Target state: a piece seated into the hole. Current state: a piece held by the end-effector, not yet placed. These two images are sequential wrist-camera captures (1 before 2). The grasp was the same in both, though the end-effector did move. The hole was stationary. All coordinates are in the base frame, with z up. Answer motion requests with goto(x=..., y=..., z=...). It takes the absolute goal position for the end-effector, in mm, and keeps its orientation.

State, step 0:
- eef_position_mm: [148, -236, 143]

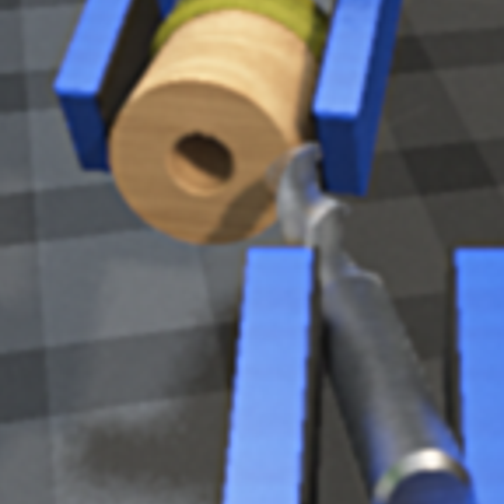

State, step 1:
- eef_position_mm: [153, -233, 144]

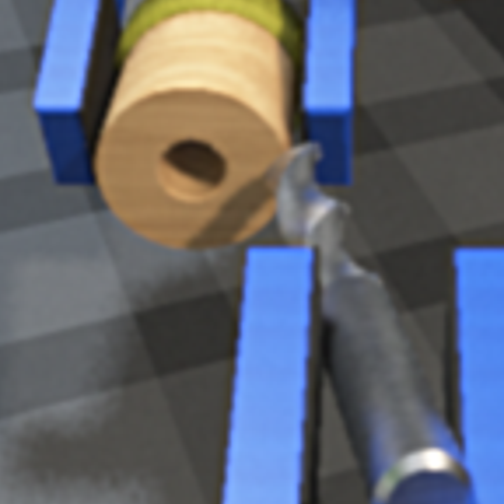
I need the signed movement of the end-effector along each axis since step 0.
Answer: [5, 3, 1]
